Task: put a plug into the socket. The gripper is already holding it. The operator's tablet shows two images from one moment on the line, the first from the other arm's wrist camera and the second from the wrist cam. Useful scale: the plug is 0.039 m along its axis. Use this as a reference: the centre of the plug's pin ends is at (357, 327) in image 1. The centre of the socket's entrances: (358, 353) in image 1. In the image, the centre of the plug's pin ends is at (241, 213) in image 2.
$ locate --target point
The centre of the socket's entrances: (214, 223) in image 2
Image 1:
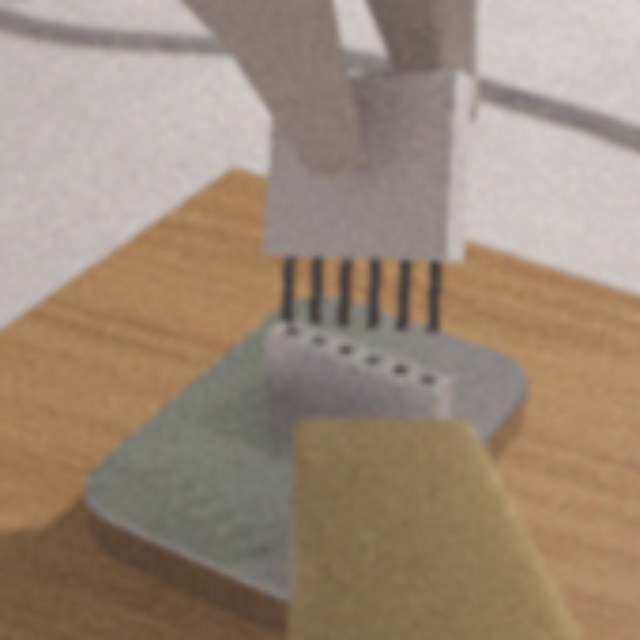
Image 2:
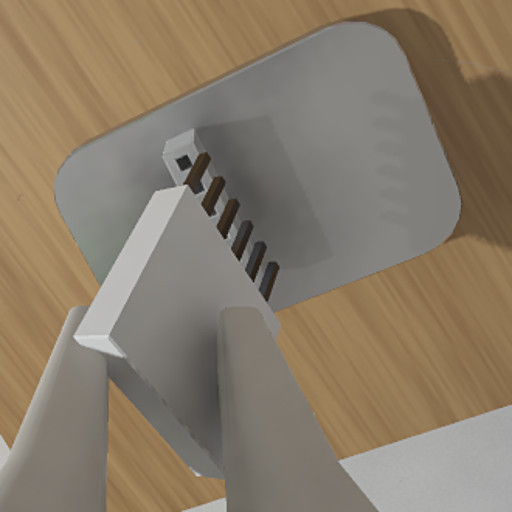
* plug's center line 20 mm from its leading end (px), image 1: (364, 198)
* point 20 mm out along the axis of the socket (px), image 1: (365, 247)
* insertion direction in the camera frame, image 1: [-0.04, 0.83, 0.56]
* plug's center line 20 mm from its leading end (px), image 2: (202, 304)
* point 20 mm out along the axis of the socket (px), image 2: (214, 266)
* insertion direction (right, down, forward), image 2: [0.12, -0.29, 0.95]
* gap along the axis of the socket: 10 mm
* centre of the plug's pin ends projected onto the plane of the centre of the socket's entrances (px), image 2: (239, 196)
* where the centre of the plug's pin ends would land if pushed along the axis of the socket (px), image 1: (354, 378)

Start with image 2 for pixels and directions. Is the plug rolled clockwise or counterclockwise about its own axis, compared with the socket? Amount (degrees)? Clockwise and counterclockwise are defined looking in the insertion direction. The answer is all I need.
0 deg

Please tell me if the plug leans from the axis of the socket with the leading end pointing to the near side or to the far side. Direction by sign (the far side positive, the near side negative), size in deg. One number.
-26

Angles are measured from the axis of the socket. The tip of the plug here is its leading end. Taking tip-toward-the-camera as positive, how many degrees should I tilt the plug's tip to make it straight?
-26 degrees

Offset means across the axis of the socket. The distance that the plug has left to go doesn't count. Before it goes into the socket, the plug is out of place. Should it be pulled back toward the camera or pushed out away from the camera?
Pushed out

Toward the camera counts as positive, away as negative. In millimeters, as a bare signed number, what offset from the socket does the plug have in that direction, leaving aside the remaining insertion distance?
5

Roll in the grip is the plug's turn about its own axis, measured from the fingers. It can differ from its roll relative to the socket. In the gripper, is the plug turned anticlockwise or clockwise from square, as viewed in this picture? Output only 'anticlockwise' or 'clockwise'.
anticlockwise

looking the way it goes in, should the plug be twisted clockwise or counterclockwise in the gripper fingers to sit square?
clockwise

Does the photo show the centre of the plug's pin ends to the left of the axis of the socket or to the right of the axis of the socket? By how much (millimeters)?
5 mm right

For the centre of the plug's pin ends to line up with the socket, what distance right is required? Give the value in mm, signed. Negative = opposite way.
-5

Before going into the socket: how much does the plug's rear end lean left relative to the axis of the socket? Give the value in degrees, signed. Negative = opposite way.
20

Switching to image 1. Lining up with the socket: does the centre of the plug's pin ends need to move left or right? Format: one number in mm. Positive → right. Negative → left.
0

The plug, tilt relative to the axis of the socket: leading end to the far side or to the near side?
near side

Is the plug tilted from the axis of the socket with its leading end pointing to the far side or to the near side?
near side
